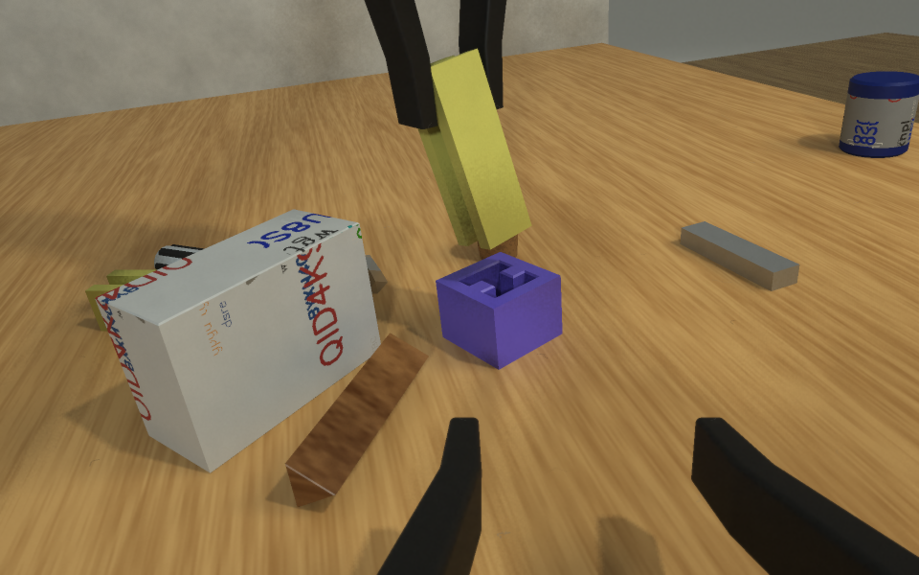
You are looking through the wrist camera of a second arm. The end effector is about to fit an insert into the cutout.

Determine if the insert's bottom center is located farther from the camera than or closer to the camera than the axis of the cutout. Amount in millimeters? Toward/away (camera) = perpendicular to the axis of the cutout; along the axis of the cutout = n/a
8.0 mm farther

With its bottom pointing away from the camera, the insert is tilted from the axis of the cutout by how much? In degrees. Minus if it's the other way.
-5

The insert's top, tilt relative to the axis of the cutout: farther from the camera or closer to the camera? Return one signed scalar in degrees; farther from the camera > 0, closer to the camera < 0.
5

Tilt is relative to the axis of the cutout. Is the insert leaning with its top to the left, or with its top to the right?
Top to the left

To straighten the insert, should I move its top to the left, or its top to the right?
Top to the right

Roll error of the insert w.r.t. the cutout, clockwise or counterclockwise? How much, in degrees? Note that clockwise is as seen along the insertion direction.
2° clockwise

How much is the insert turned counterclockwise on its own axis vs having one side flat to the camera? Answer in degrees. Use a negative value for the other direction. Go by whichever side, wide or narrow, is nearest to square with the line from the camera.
33

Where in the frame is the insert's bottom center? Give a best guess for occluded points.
[494, 235]

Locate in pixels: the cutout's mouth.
[497, 278]

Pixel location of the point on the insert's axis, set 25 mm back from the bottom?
[478, 185]

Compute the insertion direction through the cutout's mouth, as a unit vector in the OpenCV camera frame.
[0.10, 0.89, 0.45]

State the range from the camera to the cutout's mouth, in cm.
31.0 cm

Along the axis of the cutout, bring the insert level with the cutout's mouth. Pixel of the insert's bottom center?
[497, 270]
